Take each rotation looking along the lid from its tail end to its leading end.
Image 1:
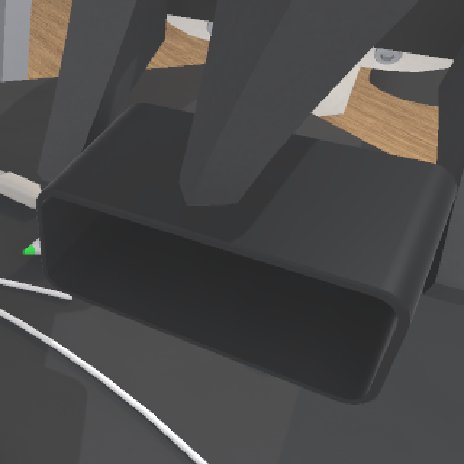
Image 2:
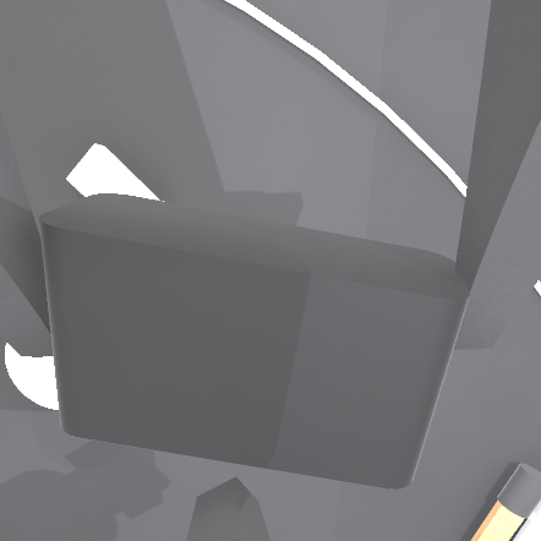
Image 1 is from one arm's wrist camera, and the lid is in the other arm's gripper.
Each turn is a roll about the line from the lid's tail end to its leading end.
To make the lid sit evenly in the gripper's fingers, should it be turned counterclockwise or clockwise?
Counterclockwise

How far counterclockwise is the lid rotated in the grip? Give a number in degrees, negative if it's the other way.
-6
